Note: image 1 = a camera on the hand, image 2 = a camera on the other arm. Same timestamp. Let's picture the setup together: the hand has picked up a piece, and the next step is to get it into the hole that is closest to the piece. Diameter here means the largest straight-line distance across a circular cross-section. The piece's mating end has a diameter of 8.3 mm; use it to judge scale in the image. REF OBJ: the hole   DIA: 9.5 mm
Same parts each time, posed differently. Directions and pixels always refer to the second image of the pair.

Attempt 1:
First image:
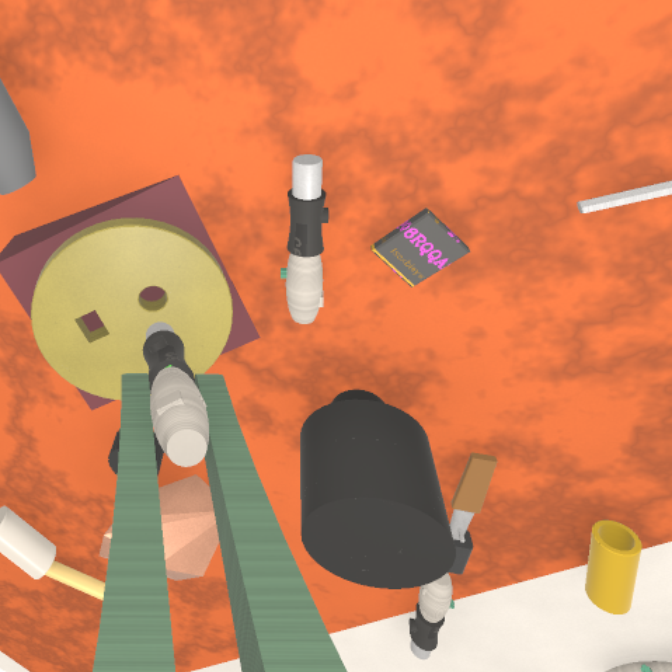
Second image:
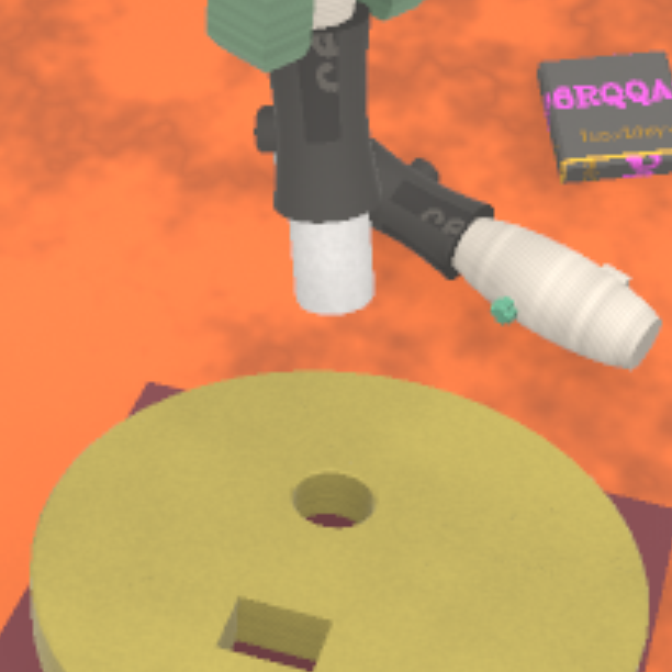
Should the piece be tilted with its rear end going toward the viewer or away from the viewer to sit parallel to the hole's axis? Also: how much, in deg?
toward, 8.6°

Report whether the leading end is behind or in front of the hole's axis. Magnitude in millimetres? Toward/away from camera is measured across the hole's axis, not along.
behind, 2.3 mm
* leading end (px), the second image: (335, 297)
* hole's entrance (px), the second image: (333, 497)
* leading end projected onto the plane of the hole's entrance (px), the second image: (316, 482)

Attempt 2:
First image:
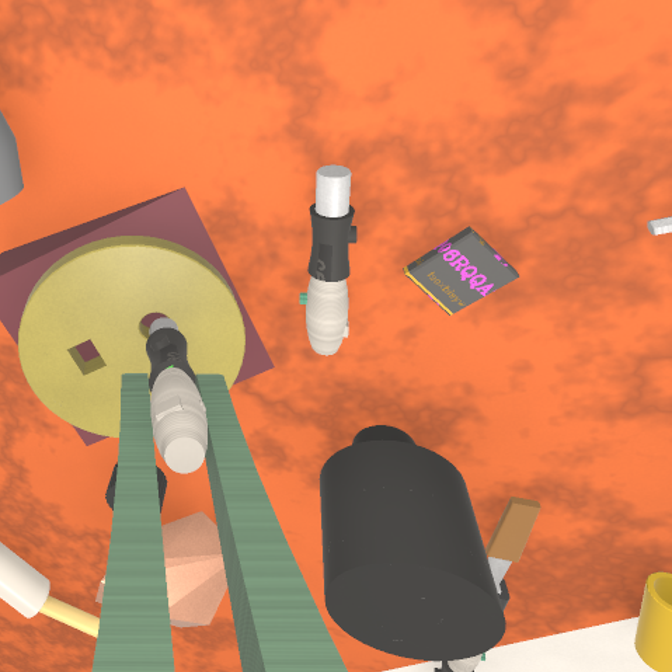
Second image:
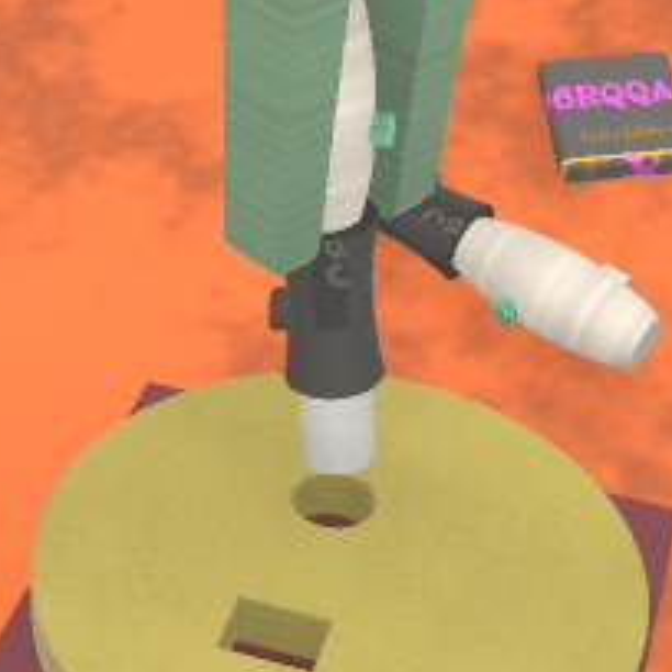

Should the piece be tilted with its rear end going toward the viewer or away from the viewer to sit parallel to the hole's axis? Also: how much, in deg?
toward, 5.4°

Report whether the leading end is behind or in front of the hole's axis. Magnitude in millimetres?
behind, 2.6 mm
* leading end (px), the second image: (339, 454)
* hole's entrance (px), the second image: (333, 497)
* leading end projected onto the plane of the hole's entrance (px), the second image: (336, 482)

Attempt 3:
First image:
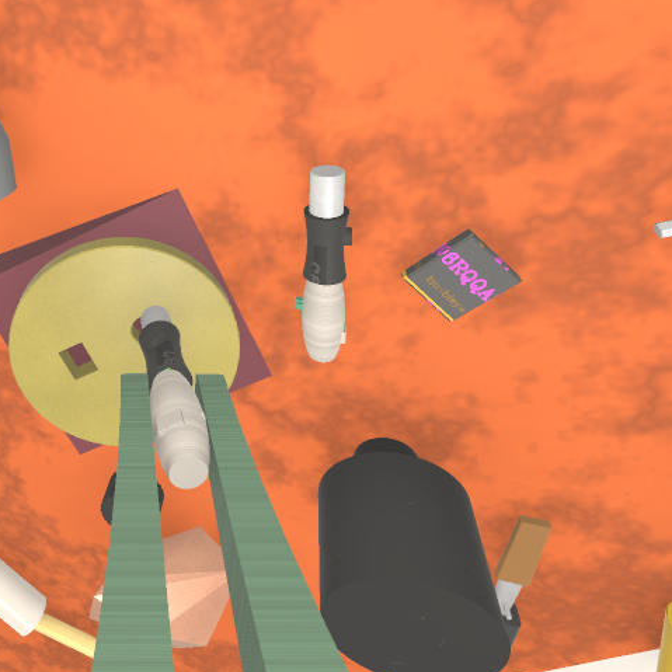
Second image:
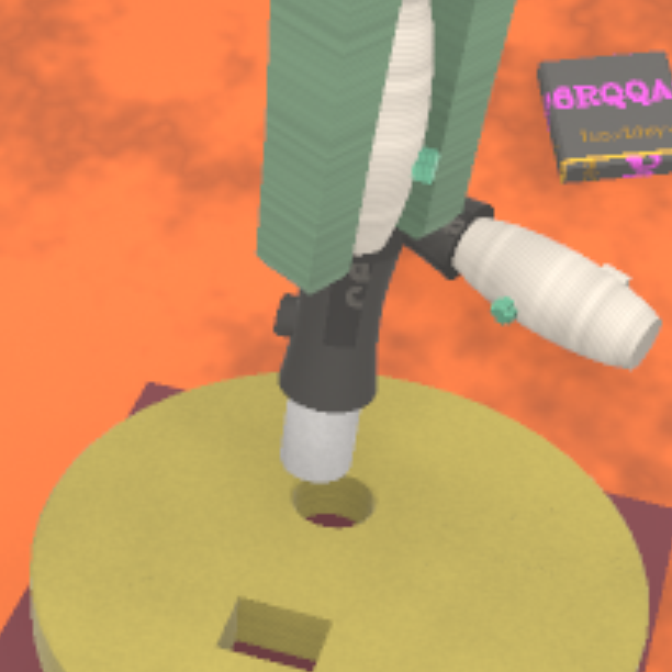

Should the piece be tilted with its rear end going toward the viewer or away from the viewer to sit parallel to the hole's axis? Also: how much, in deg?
toward, 3.2°

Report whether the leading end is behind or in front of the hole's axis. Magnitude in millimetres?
behind, 4.6 mm
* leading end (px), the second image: (315, 461)
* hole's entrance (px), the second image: (333, 497)
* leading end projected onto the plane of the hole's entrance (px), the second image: (314, 469)

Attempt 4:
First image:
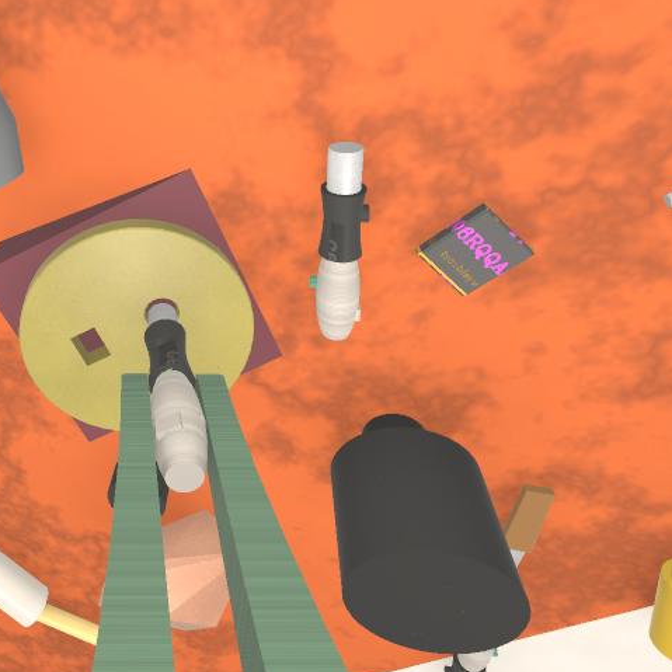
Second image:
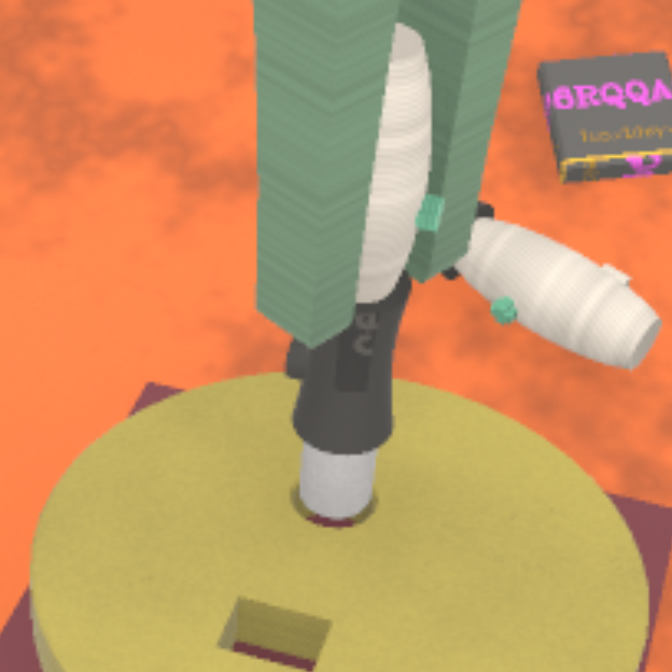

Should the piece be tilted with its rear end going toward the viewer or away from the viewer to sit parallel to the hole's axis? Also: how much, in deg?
away, 1.7°

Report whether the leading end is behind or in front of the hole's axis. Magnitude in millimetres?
in front, 0.1 mm
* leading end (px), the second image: (334, 494)
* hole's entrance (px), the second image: (333, 497)
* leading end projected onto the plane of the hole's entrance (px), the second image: (334, 498)

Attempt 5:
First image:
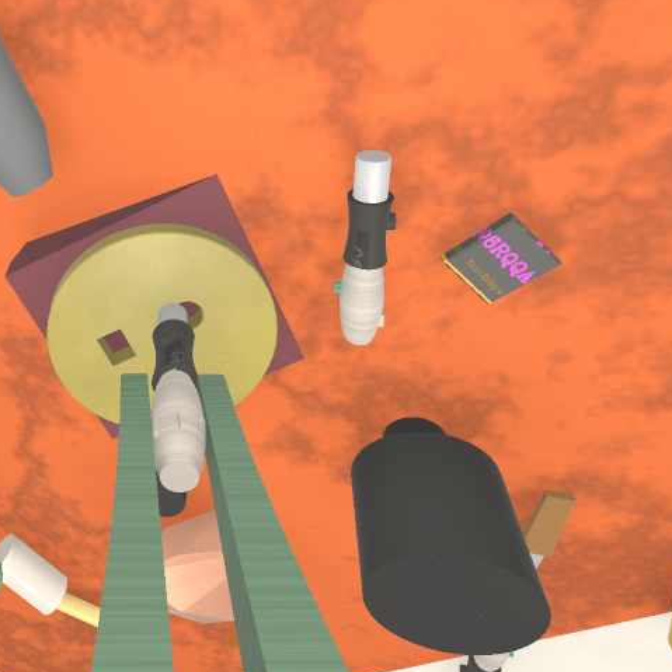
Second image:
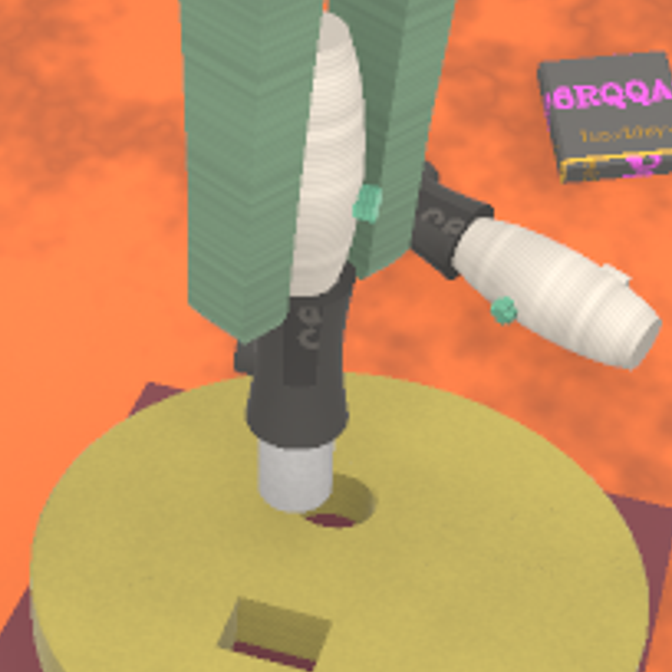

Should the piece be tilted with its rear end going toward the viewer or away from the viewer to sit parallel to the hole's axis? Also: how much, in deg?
away, 3.1°

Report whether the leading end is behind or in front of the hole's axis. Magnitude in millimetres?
in front, 2.1 mm
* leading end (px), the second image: (294, 487)
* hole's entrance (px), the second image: (333, 497)
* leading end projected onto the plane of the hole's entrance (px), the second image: (293, 506)
